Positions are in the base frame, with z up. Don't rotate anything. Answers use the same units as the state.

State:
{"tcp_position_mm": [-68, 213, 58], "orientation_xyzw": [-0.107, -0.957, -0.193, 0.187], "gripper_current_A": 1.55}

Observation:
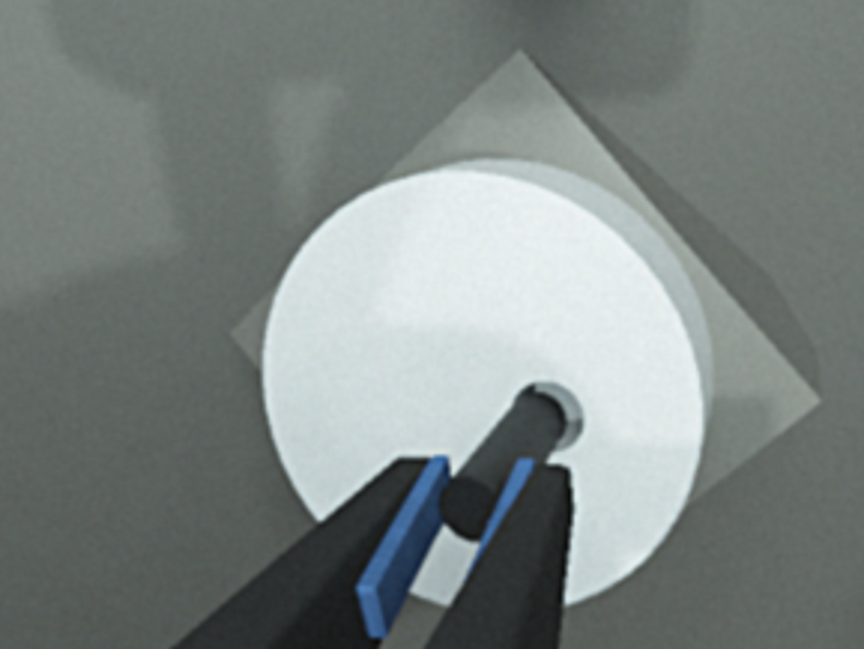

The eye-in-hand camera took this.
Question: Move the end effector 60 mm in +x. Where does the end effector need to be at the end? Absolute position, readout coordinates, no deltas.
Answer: [-8, 213, 58]
